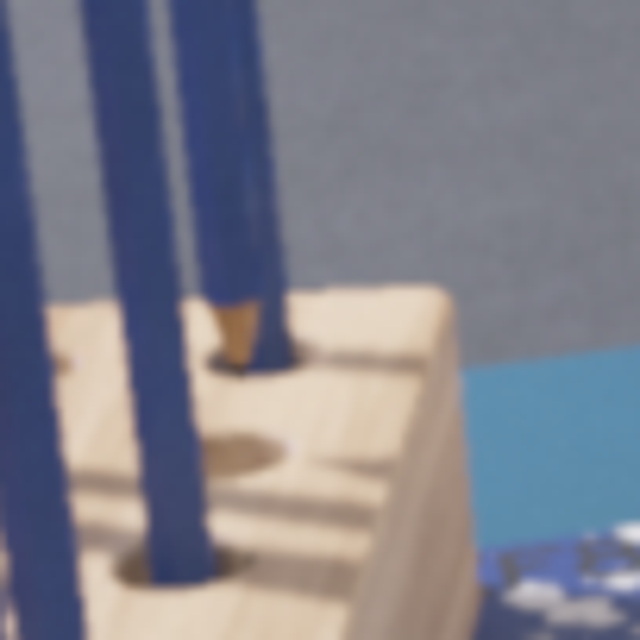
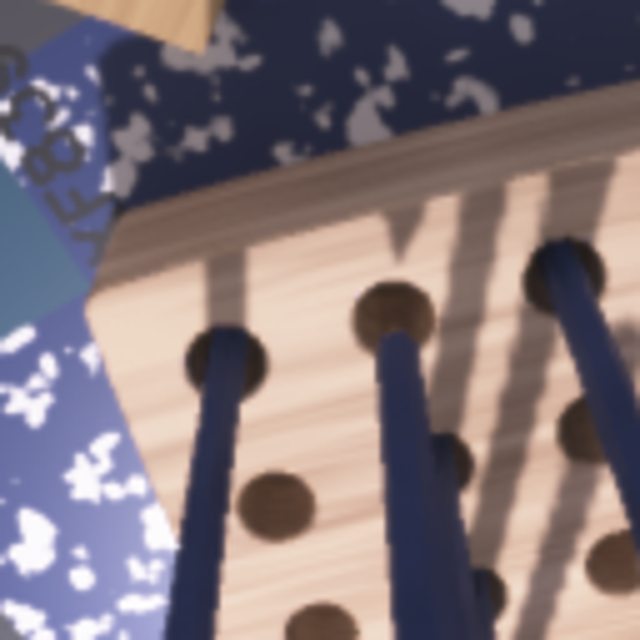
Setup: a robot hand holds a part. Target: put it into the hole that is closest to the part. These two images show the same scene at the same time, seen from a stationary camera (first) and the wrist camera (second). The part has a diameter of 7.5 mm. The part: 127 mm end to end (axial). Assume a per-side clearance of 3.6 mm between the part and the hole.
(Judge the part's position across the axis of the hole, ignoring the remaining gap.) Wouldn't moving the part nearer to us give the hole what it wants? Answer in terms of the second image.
No
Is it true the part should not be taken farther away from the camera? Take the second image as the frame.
No
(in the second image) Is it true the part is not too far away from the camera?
Yes
